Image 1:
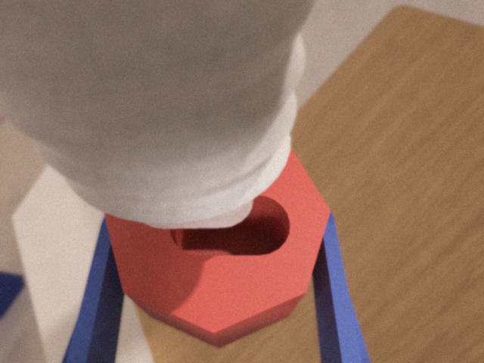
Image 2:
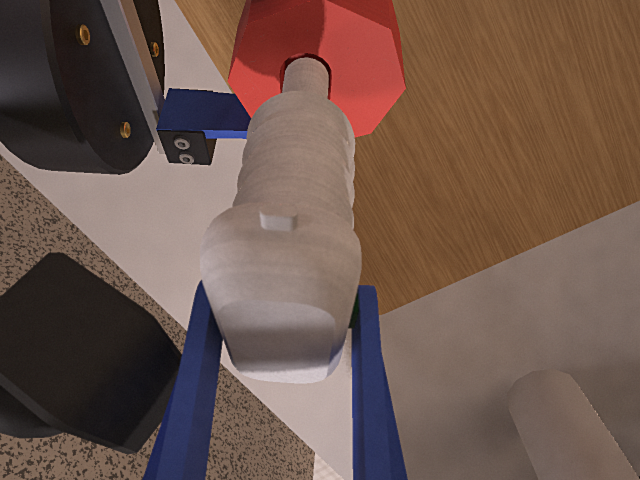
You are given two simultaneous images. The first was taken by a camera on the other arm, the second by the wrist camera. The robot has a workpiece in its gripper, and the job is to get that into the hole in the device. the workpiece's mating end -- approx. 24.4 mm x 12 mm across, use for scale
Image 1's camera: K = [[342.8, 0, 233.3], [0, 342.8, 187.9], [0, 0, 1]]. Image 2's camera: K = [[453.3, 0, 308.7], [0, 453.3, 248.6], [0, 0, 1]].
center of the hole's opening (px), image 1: (229, 223)
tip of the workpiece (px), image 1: (194, 202)
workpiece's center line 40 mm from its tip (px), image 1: (141, 35)
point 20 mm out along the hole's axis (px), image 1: (228, 176)
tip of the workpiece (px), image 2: (306, 94)
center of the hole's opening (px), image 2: (305, 92)
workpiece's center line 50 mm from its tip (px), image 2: (291, 241)
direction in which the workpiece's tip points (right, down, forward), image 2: [0.07, -0.84, 0.54]
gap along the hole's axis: 0.91 cm
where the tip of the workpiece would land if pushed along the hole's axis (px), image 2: (307, 73)
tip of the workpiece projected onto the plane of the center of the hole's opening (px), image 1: (198, 221)
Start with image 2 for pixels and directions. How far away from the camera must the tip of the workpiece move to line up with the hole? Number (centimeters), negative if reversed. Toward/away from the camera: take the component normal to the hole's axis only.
+0.73
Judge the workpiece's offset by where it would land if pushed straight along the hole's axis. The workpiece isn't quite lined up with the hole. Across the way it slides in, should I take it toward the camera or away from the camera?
away
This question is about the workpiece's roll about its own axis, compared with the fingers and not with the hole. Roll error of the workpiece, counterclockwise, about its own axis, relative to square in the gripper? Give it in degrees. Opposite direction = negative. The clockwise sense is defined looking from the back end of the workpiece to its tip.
0
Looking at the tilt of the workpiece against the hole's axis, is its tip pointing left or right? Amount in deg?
right, 2 degrees
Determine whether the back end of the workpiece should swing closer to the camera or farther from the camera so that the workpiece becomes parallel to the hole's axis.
farther
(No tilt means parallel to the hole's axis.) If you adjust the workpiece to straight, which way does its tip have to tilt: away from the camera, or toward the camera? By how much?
Toward the camera, 2 degrees
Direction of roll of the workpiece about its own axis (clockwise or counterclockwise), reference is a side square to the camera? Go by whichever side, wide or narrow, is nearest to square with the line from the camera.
counterclockwise
